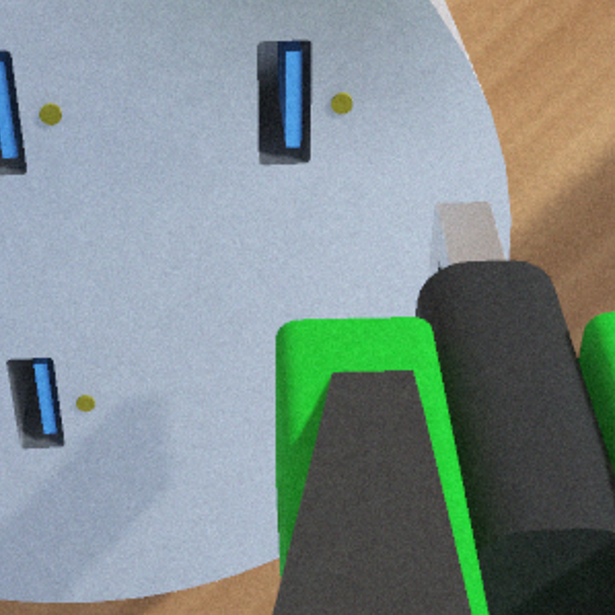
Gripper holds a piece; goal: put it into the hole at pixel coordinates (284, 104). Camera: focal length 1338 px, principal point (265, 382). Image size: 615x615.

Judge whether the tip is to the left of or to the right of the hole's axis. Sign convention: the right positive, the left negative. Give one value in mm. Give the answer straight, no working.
11.3
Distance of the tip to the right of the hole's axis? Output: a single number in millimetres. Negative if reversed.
11.3
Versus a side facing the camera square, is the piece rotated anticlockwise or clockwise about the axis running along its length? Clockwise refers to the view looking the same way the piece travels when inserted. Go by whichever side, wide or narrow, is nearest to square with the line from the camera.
clockwise
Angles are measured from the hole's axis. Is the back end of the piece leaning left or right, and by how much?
Left, 2°
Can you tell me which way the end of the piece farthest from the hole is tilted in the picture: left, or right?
Left
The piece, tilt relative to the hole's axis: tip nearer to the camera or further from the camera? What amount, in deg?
nearer, 1°
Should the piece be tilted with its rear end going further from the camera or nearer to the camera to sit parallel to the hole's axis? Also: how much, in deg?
nearer, 1°
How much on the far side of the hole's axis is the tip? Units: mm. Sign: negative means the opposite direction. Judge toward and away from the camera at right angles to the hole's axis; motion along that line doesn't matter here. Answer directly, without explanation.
8.1
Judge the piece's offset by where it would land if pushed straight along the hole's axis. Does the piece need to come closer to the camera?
Yes.
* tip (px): (456, 262)
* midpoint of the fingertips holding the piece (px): (496, 406)
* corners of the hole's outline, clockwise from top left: (257, 41), (311, 39), (310, 163), (258, 165)
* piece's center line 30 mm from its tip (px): (518, 527)
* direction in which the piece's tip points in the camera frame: [-0.03, -0.65, 0.76]
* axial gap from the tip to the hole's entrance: 18.8 mm
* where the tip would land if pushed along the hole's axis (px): (421, 150)
